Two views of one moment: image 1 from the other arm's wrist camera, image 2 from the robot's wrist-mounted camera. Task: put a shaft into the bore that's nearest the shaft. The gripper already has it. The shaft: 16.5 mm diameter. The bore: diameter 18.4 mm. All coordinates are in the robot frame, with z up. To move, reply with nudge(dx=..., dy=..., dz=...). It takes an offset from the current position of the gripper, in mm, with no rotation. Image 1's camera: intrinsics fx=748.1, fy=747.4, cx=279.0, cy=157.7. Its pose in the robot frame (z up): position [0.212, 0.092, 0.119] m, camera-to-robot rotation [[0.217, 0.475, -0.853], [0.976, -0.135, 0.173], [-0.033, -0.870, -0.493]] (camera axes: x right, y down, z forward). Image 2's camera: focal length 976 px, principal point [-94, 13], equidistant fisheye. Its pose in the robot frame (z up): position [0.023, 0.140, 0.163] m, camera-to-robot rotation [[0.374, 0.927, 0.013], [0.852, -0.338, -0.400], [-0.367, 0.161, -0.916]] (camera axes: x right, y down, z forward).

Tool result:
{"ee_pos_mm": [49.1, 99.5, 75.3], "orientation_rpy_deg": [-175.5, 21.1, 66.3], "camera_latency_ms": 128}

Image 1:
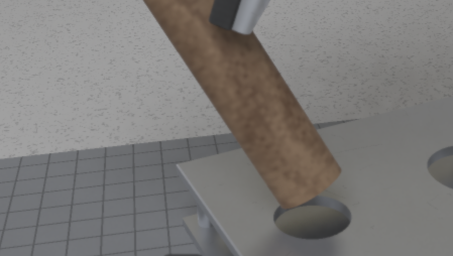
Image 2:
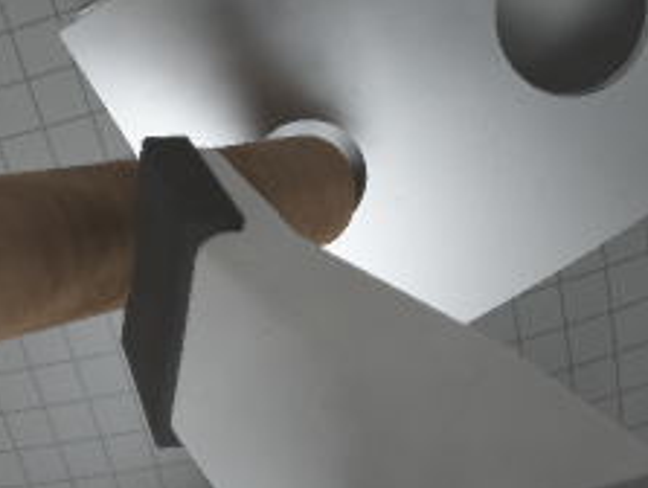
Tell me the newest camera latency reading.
128 ms

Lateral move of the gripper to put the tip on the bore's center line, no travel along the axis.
nudge(dx=0.7, dy=0.0, dz=0.0)
